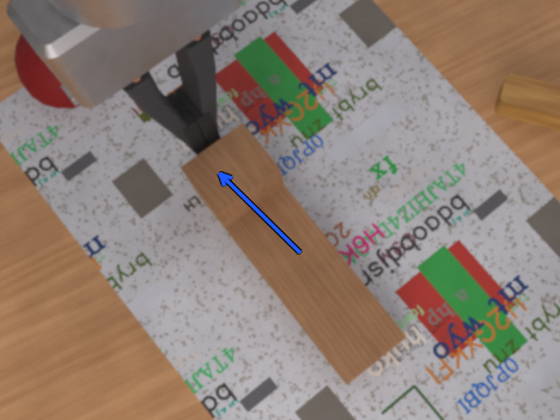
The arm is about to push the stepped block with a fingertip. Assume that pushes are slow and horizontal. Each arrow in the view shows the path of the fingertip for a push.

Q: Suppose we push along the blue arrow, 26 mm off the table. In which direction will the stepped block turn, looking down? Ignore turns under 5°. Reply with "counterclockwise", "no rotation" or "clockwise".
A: no rotation
